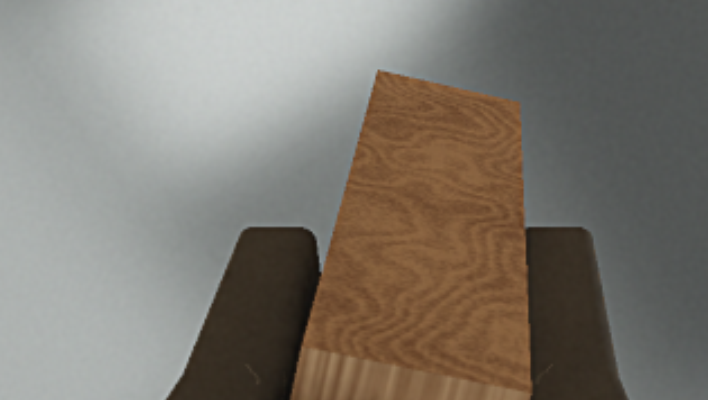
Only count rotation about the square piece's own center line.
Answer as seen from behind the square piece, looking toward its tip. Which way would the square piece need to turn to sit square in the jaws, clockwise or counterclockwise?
counterclockwise

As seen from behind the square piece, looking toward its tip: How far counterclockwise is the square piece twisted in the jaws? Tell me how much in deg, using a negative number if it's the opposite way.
-14

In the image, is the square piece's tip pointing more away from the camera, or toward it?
away

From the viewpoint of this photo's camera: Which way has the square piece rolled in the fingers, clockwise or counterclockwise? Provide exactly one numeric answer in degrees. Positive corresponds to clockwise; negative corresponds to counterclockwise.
14

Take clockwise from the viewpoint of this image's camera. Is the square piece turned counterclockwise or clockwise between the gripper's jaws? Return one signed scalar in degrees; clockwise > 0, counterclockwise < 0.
14
